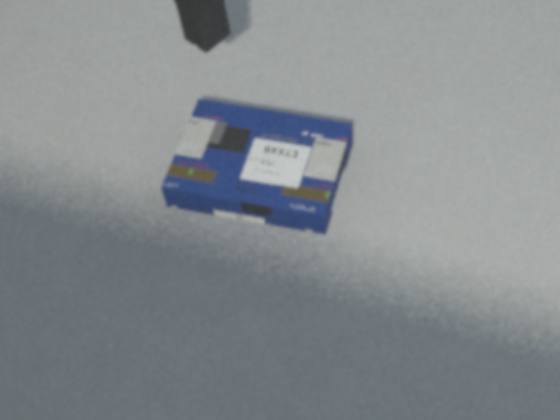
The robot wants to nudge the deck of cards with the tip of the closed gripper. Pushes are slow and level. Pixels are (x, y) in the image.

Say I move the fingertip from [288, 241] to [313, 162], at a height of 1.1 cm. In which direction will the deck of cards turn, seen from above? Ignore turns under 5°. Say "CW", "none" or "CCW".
CCW
